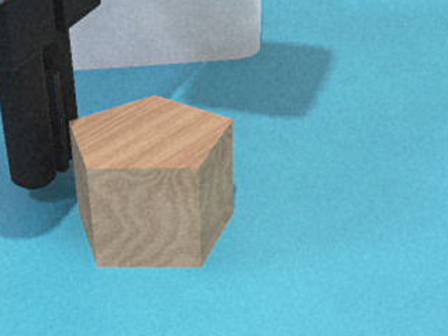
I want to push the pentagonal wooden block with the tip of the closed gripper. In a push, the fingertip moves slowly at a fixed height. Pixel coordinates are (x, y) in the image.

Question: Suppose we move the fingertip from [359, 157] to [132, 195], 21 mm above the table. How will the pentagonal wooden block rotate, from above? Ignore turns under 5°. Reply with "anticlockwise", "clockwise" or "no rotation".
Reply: clockwise
